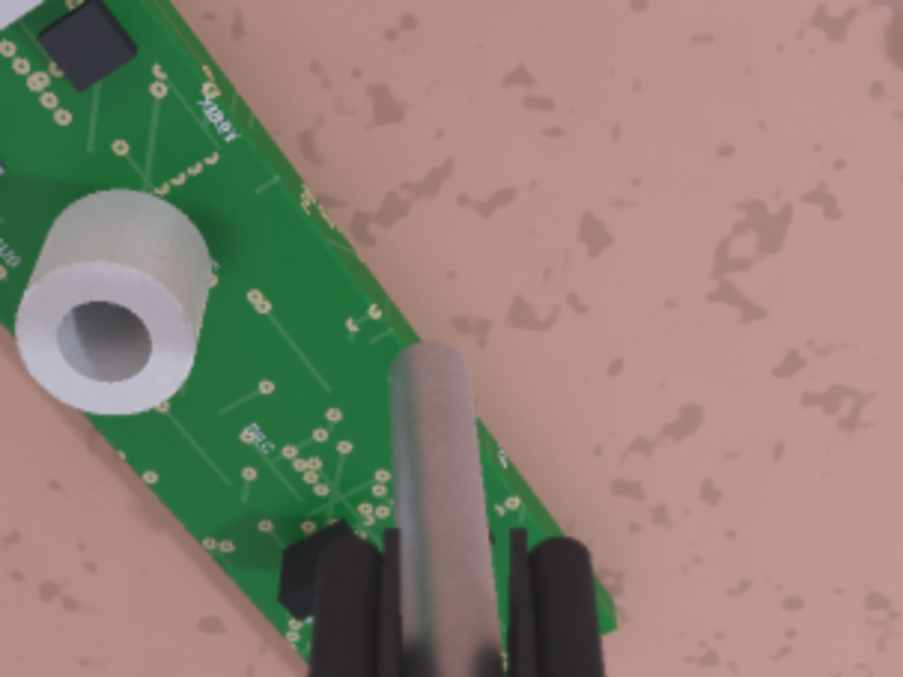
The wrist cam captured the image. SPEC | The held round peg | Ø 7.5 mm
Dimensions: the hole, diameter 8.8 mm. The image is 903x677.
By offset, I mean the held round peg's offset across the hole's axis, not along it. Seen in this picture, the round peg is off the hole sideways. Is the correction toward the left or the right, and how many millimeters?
Toward the left, 29.8 mm

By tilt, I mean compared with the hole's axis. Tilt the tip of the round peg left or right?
Right
